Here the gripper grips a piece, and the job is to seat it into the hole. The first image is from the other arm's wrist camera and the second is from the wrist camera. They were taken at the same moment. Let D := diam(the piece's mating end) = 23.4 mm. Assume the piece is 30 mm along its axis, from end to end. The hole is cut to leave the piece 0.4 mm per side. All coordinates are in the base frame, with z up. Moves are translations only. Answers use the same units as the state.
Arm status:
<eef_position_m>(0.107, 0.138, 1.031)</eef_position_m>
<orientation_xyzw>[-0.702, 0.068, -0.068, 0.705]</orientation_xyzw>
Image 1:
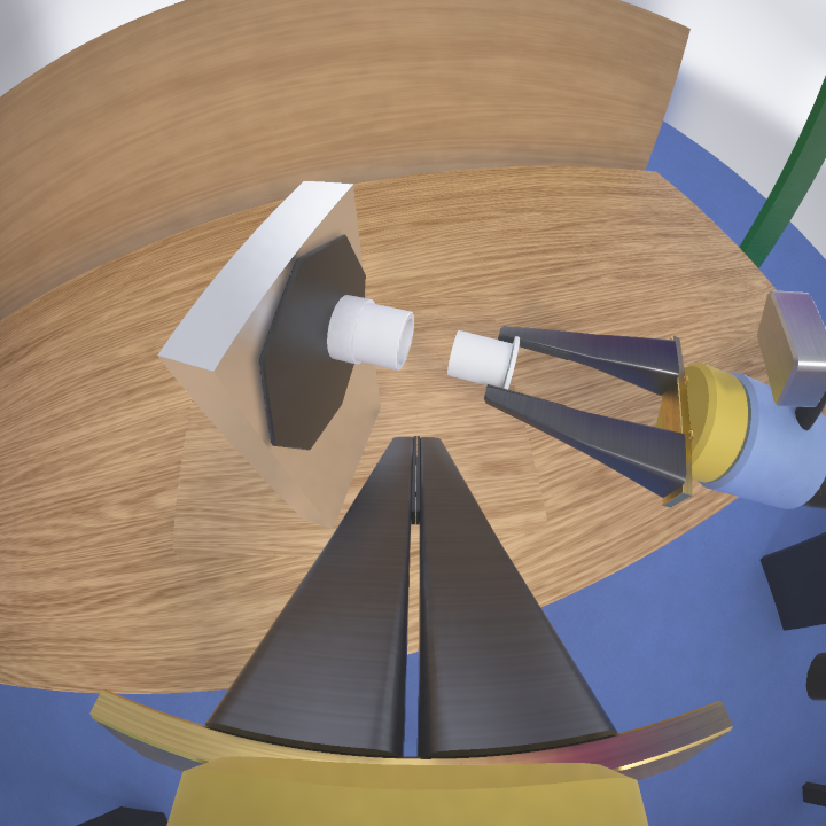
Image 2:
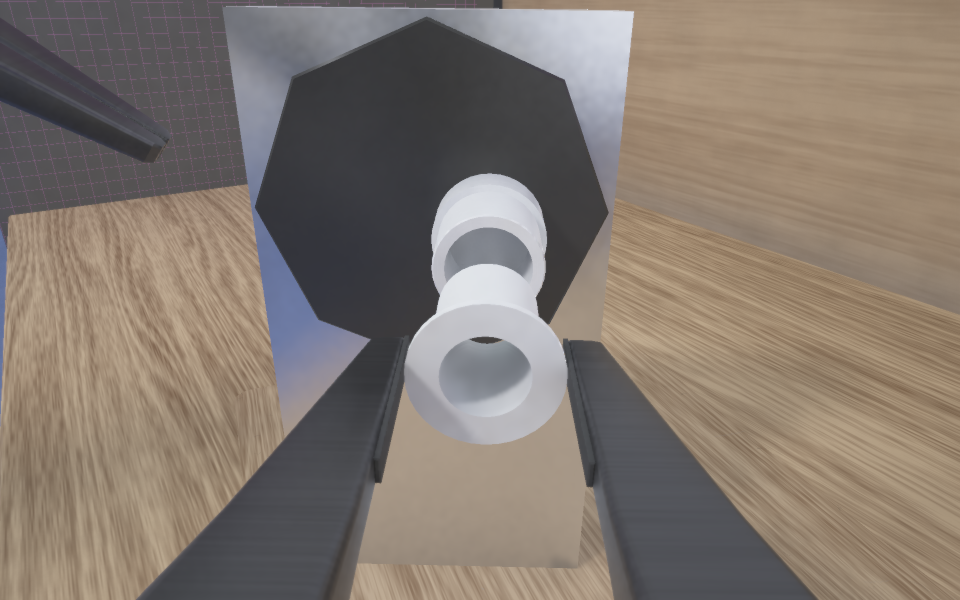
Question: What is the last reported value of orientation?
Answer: [-0.702, 0.068, -0.068, 0.705]

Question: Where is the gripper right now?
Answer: (0.107, 0.138, 1.031)
